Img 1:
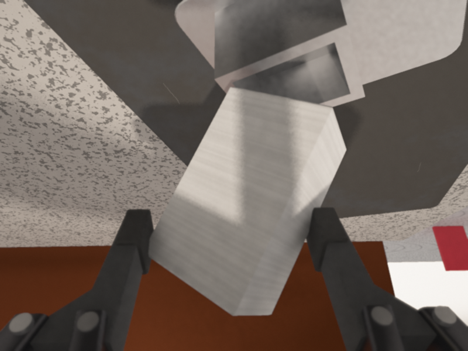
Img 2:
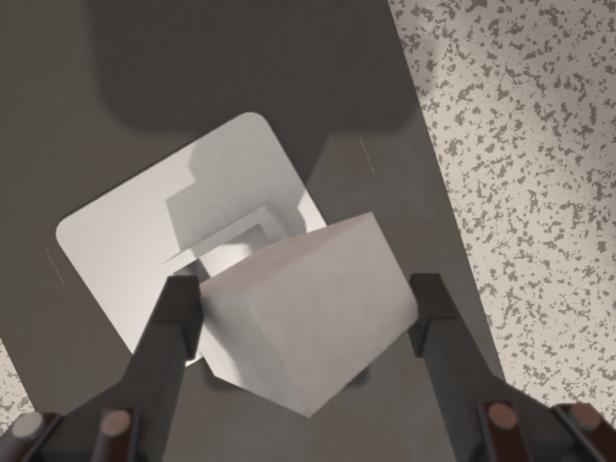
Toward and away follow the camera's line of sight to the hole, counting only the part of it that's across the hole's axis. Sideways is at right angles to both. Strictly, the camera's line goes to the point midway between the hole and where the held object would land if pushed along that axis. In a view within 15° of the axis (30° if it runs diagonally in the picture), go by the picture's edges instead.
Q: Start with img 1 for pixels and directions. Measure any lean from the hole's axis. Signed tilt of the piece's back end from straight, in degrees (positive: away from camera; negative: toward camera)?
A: +9°
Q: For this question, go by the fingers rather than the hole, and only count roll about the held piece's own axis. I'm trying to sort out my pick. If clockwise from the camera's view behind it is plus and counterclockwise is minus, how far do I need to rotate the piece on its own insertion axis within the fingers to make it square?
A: 31°
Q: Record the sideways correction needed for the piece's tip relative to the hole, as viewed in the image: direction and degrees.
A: Left, 31°
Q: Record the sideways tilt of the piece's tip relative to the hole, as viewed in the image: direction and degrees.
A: Right, 31°
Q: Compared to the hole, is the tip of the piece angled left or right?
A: Right.
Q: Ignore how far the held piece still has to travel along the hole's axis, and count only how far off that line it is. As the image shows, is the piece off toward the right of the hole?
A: No
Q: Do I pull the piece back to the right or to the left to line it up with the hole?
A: right
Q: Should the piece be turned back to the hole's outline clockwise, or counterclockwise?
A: counterclockwise
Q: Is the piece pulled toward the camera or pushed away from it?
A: pulled
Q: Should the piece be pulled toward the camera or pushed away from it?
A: pushed
